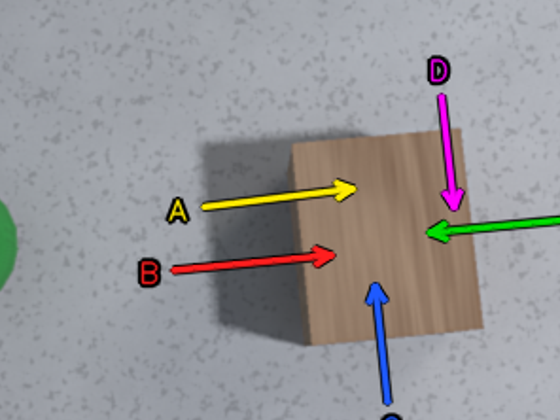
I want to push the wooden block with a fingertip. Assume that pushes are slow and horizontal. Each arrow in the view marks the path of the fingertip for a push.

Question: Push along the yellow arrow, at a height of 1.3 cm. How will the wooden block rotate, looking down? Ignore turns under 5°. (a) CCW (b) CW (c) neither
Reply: b
